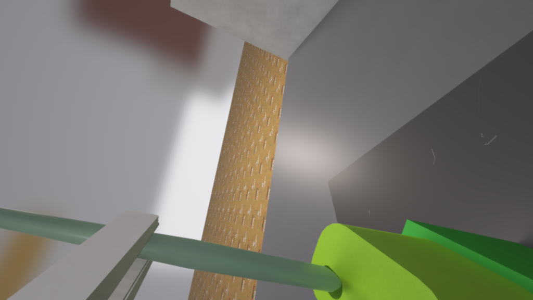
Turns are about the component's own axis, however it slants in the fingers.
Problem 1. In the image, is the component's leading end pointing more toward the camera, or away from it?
Away
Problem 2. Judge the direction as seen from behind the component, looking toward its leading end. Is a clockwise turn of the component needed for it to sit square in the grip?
Yes
